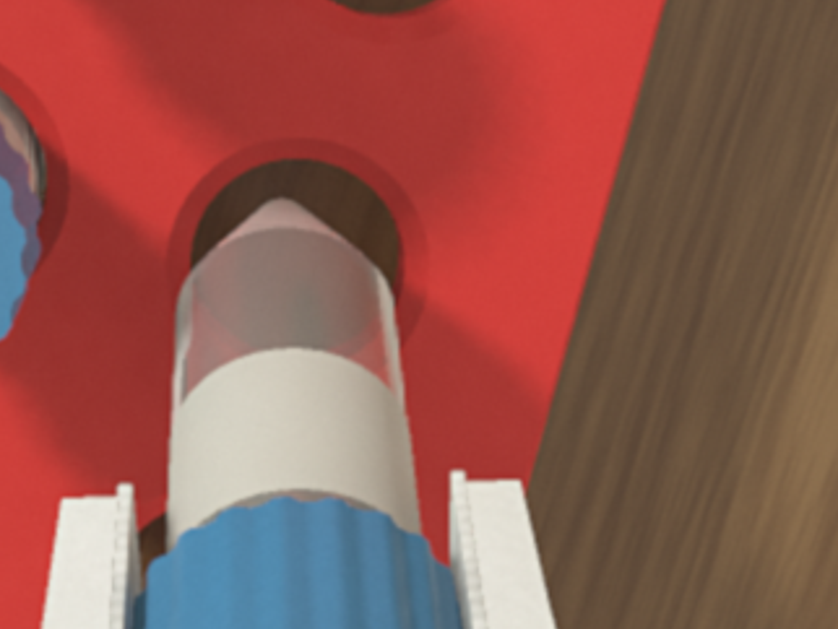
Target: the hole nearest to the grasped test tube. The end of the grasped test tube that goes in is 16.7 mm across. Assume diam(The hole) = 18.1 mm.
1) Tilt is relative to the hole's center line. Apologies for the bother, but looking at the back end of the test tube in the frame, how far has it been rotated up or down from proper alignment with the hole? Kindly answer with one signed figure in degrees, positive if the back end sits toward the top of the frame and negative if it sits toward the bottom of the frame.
-22°

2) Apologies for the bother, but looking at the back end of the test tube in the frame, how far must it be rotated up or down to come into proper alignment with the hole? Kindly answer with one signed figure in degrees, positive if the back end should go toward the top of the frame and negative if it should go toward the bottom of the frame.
+22°

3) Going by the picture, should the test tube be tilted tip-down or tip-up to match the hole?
tip-down

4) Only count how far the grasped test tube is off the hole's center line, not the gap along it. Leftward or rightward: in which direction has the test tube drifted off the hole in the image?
Leftward

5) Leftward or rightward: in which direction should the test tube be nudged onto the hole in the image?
Rightward

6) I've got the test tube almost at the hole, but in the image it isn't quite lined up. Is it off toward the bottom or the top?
top
